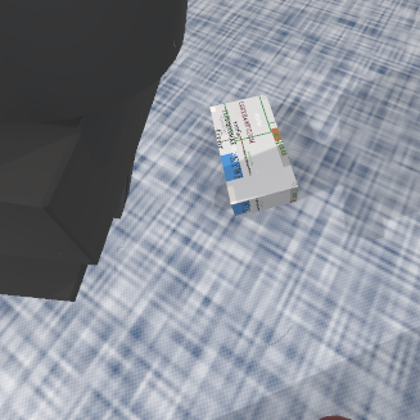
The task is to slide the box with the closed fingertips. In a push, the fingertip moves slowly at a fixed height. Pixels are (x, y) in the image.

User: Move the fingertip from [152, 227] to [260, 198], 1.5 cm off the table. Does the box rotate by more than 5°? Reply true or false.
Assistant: true
